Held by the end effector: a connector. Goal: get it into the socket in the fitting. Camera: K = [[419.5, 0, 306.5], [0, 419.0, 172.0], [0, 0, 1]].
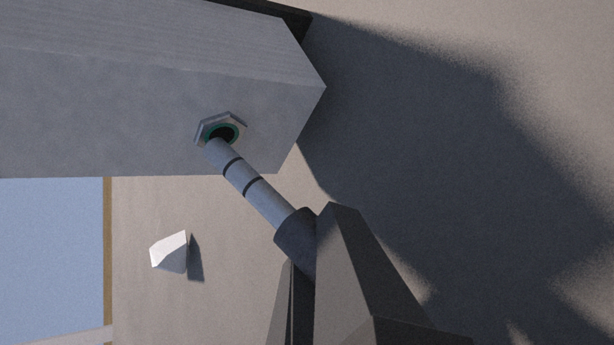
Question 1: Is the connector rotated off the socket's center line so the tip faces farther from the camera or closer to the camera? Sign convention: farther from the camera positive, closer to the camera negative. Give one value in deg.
-5

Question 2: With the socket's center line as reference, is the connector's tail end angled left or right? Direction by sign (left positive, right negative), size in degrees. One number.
-20

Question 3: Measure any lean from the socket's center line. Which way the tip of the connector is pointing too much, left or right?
It points too much to the left.
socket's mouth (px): [221, 136]
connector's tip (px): [211, 145]
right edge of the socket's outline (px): [234, 131]
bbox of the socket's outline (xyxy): [208, 126, 234, 145]
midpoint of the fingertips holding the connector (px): [317, 236]
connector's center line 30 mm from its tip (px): [291, 225]
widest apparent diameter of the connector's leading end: 18 px
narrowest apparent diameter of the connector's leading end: 10 px
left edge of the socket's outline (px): [209, 140]
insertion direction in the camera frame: [-0.39, -0.75, 0.54]
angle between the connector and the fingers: 45 degrees
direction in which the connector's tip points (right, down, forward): [-0.69, -0.62, 0.38]
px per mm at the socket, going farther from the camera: 2.7
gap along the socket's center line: 1.4 mm
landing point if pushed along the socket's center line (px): [209, 141]
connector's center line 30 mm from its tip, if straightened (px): [248, 246]
